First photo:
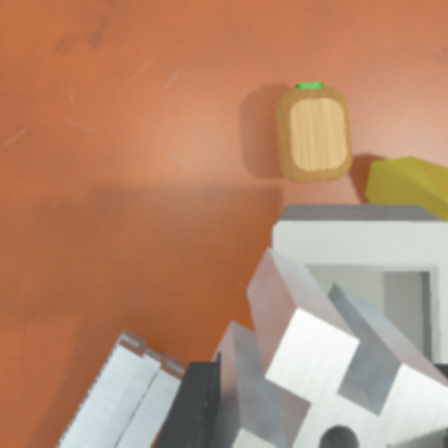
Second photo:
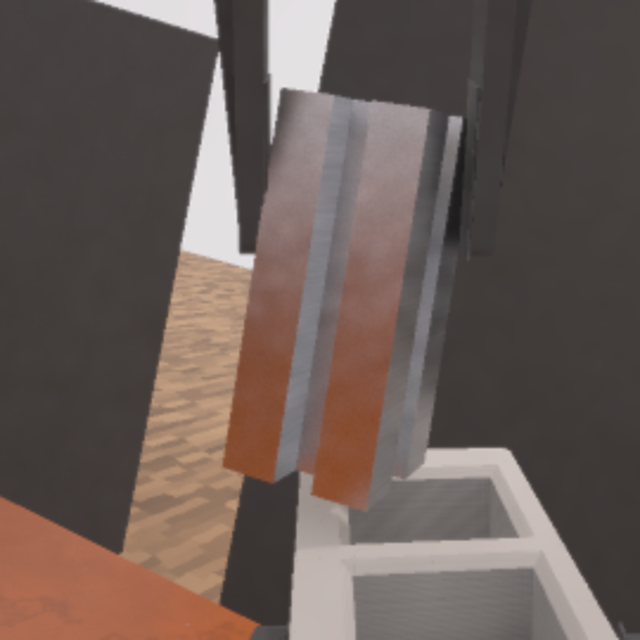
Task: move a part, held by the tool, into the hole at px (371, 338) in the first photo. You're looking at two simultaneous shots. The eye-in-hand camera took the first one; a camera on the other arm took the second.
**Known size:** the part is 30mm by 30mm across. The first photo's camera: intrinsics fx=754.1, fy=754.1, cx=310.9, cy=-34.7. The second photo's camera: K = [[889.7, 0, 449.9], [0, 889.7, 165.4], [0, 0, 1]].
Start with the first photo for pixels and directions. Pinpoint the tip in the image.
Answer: (292, 333)
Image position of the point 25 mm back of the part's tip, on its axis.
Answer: (304, 361)
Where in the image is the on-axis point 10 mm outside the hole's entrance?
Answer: (373, 348)
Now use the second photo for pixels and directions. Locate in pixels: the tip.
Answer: (328, 465)
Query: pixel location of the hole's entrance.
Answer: (427, 500)
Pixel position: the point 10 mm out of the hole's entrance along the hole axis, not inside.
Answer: (428, 451)
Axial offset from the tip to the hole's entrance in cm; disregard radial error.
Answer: 0.7 cm
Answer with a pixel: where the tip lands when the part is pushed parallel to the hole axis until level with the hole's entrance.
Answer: (327, 498)
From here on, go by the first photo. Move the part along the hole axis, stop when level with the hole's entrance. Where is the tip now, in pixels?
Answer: (293, 327)
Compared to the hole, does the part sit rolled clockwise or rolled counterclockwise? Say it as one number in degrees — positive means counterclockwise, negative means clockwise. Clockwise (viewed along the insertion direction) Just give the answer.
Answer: -27
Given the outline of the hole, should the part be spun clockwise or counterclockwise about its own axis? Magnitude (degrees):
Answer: 27° counterclockwise
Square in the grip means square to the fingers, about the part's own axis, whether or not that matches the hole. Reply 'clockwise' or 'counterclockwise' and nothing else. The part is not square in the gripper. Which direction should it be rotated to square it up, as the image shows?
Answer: counterclockwise
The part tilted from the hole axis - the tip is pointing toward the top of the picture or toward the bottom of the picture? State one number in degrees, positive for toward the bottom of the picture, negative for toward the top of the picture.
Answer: 0
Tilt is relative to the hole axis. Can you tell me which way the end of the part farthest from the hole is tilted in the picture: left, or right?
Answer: Right
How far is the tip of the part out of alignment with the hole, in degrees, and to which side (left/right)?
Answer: 8 degrees, left
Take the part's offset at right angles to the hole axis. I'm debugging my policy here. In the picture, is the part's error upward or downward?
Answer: Upward
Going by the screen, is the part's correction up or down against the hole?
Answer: The correction is down on the screen.
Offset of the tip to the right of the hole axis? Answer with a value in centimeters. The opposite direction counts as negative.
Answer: -2.0
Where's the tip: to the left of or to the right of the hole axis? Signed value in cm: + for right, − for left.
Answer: -2.0
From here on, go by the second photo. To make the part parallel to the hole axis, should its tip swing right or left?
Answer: right
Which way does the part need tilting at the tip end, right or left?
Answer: Right
